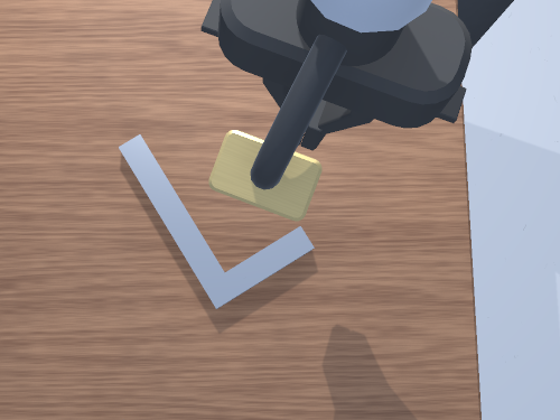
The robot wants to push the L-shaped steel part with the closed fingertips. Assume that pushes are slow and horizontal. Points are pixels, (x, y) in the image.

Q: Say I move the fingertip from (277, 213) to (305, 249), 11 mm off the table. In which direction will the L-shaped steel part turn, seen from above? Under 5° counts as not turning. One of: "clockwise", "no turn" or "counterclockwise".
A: clockwise
